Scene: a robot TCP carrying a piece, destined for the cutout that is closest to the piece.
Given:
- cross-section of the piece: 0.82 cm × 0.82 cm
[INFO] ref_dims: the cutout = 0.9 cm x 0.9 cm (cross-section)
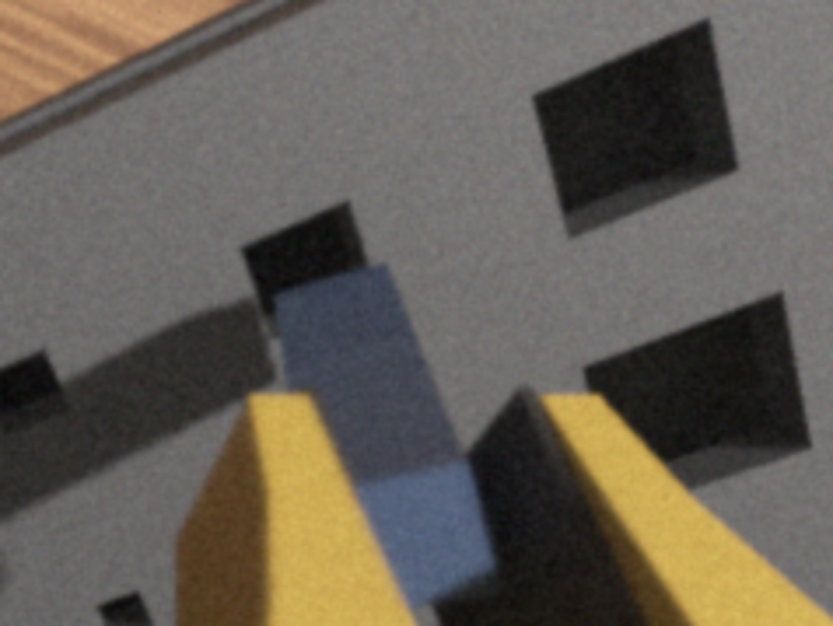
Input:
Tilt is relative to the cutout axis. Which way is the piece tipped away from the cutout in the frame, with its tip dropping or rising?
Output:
rising
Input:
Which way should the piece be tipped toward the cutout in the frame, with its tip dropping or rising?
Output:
dropping
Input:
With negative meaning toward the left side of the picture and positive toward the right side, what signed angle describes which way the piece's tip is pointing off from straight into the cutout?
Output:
+13.3°
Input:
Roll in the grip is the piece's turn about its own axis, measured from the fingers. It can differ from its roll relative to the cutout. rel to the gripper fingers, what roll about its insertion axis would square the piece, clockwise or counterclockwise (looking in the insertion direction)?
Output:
clockwise
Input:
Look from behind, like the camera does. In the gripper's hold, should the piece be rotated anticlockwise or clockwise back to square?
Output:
It should be rotated clockwise by 25.4 degrees.
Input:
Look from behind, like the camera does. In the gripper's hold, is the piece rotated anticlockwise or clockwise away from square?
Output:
It's rotated anticlockwise by 25.4 degrees.
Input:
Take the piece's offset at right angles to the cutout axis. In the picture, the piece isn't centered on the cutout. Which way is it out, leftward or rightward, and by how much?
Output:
Rightward, 1 mm
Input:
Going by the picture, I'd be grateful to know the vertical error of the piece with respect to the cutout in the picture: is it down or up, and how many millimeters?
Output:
Down, 3 mm
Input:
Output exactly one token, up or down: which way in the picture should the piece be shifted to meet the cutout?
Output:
up
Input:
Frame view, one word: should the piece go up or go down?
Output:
up
